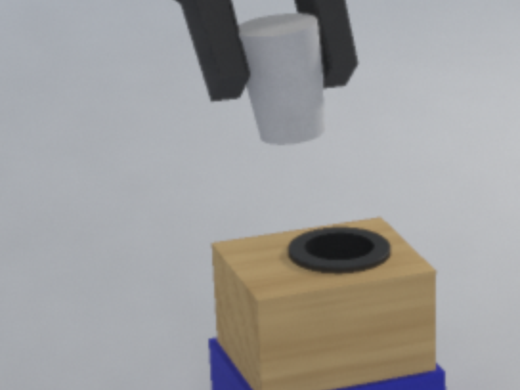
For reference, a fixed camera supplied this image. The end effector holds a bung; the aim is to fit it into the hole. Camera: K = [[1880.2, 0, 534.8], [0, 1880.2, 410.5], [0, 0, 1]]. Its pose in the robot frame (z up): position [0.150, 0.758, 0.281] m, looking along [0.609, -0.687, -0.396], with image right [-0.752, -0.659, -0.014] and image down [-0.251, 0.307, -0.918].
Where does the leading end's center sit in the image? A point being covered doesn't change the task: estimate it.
[292, 134]

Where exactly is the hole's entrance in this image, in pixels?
[339, 246]

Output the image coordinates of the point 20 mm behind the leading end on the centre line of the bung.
[283, 73]

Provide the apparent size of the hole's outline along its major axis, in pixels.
70

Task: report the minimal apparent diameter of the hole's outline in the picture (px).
28

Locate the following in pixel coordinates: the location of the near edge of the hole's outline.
[340, 260]

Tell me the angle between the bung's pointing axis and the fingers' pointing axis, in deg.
38

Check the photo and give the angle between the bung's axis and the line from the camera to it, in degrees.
72

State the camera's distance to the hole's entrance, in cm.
67.3 cm

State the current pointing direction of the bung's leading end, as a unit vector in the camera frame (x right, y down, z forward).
[0.09, 0.89, 0.45]

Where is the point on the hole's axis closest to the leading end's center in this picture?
[335, 94]

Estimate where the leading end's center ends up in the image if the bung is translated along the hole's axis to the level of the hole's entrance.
[298, 293]

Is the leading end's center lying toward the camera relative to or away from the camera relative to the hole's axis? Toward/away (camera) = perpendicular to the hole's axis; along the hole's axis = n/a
Toward

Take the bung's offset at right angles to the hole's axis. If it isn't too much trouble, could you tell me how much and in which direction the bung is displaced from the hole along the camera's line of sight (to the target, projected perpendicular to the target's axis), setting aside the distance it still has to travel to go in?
38.8 mm toward the camera

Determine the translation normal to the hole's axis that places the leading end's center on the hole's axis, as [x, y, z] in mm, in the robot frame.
[18.7, -36.8, 3.1]

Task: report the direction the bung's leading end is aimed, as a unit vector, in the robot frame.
[-0.02, -0.09, -1.00]

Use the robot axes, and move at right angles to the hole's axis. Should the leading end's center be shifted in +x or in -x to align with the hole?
+x

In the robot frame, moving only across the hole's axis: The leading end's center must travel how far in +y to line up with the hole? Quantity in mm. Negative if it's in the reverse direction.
-36.8

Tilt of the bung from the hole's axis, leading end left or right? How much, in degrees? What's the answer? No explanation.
6° right
